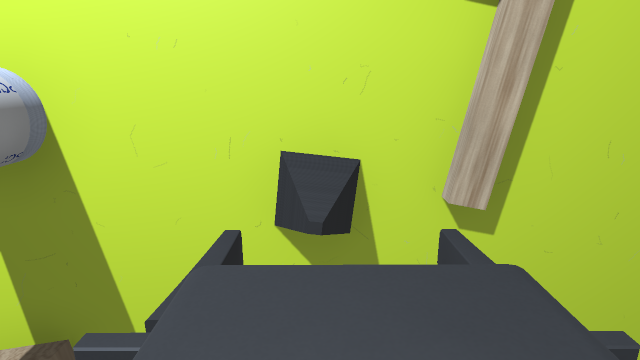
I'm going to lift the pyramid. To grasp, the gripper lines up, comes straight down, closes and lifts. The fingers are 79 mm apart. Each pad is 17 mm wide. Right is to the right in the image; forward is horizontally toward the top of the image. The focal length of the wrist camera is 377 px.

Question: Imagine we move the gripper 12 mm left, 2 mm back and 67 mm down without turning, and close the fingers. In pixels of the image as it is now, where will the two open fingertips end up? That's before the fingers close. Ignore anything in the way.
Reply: (245, 200) and (382, 199)

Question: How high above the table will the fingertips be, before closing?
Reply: 40 mm

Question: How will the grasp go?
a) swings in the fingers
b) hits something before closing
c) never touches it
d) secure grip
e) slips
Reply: d
